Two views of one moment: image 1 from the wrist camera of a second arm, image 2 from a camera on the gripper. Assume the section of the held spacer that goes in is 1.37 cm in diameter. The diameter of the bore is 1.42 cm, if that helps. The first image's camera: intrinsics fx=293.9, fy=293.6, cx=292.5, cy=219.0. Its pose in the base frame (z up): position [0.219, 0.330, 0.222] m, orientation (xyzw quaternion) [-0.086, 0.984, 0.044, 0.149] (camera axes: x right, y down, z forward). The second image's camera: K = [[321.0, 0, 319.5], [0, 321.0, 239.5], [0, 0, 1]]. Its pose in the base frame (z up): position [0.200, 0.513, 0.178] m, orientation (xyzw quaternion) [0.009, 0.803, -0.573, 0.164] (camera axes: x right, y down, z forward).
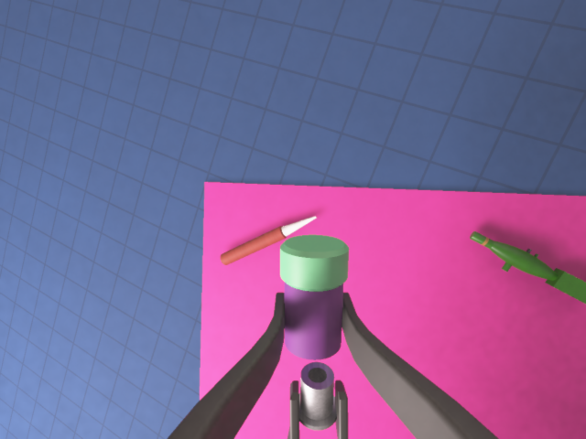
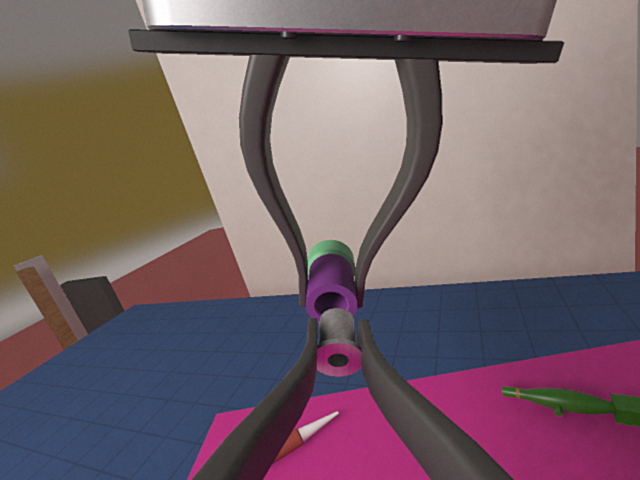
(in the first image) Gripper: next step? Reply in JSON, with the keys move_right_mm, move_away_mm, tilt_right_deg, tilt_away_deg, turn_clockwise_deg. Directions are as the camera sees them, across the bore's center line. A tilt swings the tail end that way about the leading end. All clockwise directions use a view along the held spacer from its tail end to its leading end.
{"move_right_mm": -2.1, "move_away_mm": 2.8, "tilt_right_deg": 0, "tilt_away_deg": -7, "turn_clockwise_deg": 0}
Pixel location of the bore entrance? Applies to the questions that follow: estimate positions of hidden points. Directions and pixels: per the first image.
[312, 341]
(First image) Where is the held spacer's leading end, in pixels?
[317, 374]
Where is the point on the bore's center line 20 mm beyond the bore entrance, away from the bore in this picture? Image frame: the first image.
[312, 383]
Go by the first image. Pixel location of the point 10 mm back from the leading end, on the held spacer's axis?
[316, 393]
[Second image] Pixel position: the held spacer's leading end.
[336, 320]
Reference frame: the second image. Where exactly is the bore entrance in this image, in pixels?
[331, 305]
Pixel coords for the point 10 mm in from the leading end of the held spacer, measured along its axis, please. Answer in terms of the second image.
[337, 340]
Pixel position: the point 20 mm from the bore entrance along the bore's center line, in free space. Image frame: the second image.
[331, 338]
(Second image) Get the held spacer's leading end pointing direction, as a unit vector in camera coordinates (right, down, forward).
[0.02, -0.54, 0.84]
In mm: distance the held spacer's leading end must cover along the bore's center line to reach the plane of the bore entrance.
13.3 mm
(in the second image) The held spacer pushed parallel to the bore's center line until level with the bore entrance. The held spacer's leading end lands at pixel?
[336, 300]
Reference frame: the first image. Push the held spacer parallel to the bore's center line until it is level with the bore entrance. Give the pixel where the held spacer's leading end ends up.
[318, 345]
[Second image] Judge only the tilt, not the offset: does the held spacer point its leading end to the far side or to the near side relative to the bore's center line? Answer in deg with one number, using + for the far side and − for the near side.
-7
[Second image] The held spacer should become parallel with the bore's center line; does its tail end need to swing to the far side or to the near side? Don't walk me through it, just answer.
Near side
